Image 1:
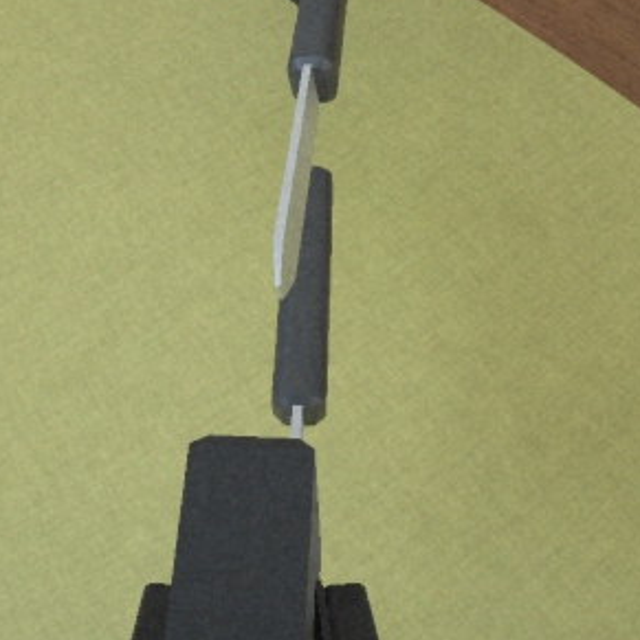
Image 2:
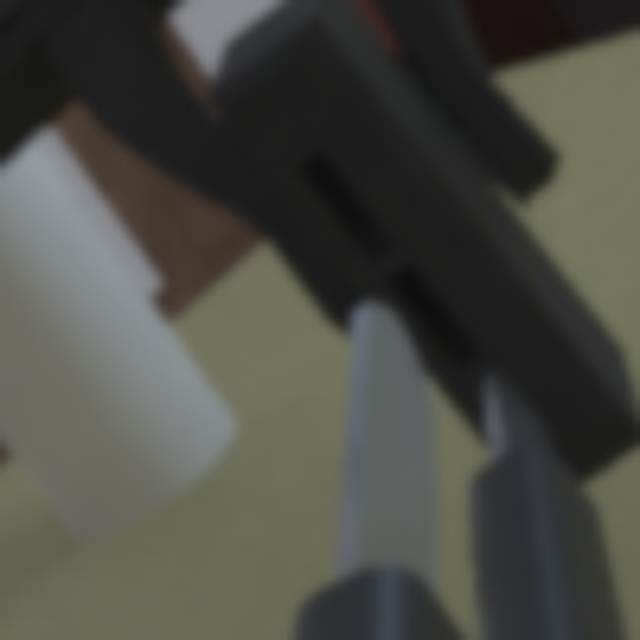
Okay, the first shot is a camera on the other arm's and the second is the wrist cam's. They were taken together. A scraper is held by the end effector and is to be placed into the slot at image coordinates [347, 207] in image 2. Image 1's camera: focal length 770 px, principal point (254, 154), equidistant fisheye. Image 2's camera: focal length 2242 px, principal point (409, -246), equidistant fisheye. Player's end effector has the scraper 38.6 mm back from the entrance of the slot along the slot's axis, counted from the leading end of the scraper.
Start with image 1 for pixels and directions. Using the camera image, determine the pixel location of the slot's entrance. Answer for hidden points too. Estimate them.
(281, 477)
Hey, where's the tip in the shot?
(279, 292)
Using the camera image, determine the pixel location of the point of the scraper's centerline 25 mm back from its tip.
(294, 196)
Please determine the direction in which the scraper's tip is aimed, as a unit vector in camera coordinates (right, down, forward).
[-0.15, 0.70, -0.70]
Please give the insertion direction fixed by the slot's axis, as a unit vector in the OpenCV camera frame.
[-0.08, 0.75, -0.66]
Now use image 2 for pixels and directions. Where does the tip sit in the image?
(396, 327)
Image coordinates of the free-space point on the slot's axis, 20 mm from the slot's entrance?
(343, 253)
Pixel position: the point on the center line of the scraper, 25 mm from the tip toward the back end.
(393, 432)
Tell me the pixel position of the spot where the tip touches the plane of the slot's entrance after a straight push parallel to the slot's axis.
(396, 228)
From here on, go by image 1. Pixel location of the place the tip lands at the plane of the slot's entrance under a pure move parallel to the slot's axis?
(264, 486)
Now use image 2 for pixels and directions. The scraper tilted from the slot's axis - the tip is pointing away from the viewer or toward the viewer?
toward
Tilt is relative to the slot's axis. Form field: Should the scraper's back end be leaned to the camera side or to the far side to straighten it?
The back end should be leaned 6° to the camera side.
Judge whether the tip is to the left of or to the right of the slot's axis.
right
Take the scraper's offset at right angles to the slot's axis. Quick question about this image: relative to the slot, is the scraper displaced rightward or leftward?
It's displaced rightward.
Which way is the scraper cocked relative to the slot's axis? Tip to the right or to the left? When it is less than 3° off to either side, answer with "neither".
neither
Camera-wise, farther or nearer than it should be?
Farther
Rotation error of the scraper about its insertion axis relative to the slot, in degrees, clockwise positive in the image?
+8
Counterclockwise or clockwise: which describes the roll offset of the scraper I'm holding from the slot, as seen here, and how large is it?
Clockwise, 8°.
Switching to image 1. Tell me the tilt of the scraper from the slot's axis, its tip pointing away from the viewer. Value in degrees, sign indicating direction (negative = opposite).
-4
